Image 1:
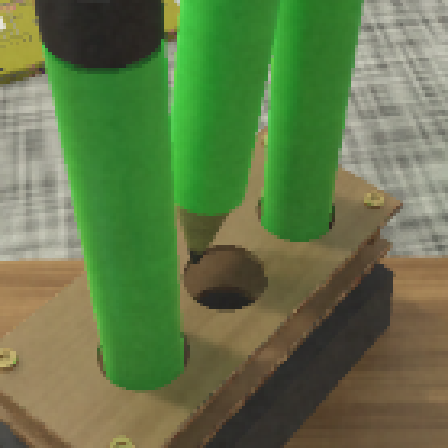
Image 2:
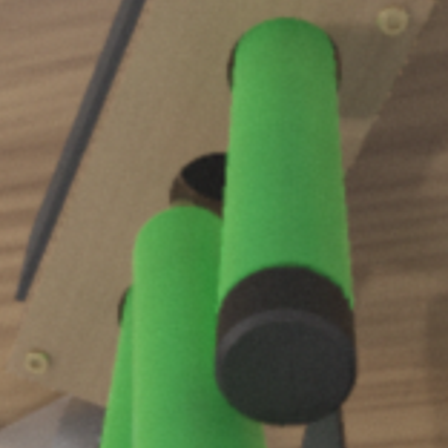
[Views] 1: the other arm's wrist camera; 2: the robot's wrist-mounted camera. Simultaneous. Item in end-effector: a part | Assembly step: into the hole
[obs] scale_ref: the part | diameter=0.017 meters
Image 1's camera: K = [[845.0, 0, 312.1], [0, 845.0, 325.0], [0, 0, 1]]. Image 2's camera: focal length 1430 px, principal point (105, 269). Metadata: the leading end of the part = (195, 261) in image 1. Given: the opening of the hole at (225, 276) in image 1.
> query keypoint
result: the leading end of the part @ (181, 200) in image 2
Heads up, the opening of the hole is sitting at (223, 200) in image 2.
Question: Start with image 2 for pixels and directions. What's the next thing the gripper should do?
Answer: Swing the part's tail end 5° left and 6° farther from the camera, pivoting on its leading end. Move the part 8 mm right. Then guide it straight in.
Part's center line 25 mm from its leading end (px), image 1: (206, 179)
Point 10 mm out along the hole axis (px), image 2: (221, 227)
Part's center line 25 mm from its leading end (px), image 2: (185, 258)
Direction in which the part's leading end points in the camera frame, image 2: [0.02, -0.43, 0.90]
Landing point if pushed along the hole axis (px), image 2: (181, 196)
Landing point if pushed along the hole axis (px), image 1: (195, 266)
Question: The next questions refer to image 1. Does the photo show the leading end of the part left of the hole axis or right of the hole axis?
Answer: Left
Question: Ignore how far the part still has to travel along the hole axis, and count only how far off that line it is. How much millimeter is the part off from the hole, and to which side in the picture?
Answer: 7 mm to the left
